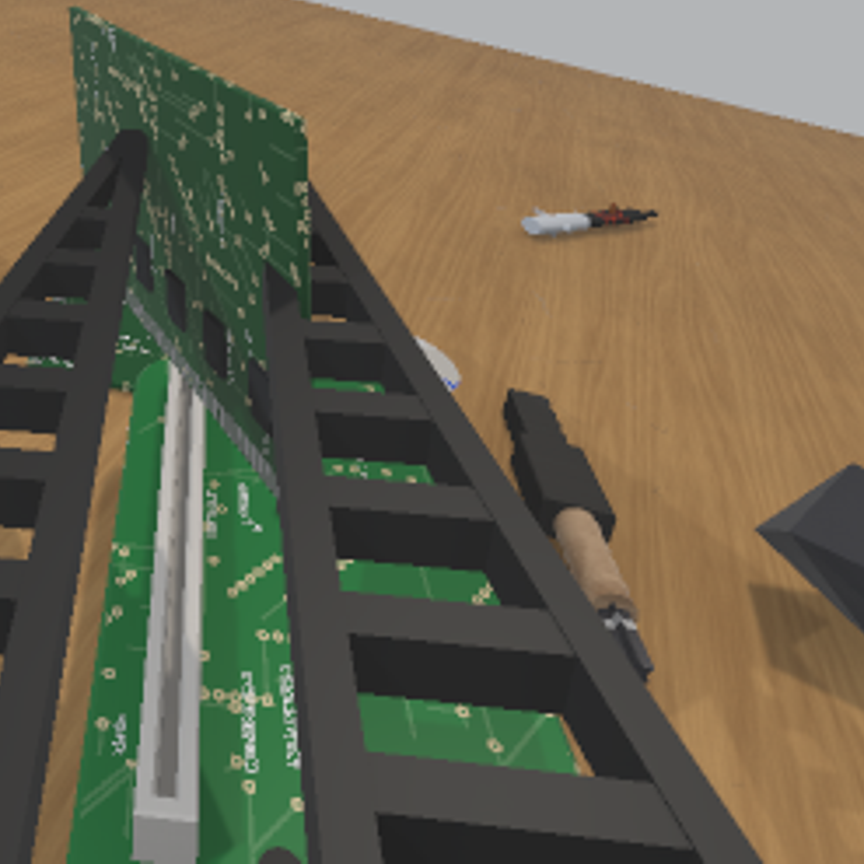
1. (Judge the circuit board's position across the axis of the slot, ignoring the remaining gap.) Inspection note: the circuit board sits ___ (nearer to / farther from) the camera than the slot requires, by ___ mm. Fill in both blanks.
Farther from, 8 mm
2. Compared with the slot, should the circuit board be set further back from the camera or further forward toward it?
Further forward
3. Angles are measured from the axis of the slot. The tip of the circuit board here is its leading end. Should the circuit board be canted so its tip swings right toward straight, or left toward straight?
Left
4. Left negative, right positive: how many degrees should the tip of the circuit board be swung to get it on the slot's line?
-5.1°
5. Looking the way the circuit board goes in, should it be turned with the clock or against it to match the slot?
With it
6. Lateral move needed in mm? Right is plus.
2 mm
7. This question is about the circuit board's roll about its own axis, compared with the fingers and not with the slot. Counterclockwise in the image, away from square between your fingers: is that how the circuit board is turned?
Yes
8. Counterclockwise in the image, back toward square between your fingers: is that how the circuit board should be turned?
No
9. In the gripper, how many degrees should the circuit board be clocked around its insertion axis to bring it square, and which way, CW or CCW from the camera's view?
25.8° CW
